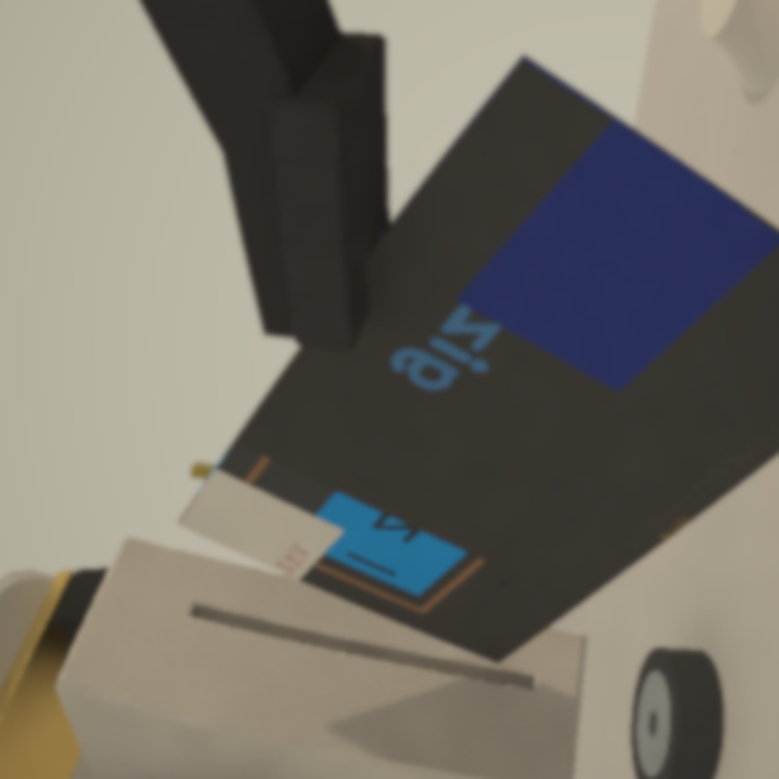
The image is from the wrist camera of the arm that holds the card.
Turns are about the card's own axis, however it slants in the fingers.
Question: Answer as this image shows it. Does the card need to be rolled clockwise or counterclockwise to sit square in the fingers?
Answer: clockwise
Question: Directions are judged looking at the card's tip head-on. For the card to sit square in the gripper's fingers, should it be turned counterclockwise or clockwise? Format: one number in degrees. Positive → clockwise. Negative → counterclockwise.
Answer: -5
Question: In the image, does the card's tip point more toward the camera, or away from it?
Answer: away
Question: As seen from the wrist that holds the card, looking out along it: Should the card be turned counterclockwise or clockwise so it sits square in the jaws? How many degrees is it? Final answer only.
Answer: clockwise, 5 deg
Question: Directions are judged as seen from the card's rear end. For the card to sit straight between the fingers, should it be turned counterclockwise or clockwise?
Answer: clockwise
